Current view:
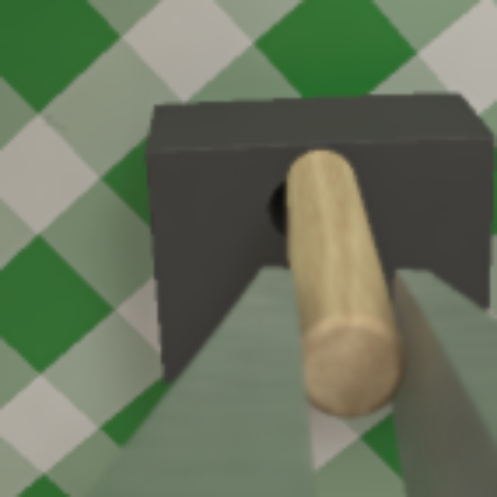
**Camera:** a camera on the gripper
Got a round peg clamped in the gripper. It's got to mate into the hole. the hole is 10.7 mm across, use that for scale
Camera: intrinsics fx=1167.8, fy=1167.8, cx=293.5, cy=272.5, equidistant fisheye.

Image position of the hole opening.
(302, 208)
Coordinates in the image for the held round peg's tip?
(321, 182)
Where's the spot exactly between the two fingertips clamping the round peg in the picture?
(341, 327)
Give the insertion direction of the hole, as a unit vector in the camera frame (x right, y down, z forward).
[-0.06, -0.39, 0.92]
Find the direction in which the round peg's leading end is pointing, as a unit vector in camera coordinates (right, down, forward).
[-0.01, -0.30, 0.95]
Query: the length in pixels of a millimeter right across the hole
6.4
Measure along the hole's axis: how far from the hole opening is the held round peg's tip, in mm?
2 mm
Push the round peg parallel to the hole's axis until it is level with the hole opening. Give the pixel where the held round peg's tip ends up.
(319, 178)
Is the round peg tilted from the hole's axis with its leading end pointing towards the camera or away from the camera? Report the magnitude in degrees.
6 deg away
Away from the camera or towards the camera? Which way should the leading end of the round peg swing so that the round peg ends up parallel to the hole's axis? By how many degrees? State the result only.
6 deg towards
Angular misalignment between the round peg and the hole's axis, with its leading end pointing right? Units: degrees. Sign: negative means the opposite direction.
2
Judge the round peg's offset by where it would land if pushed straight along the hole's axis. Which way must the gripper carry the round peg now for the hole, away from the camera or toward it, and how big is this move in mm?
Away from the camera, 4 mm.
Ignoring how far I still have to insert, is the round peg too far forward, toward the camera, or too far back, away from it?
It's too far forward.
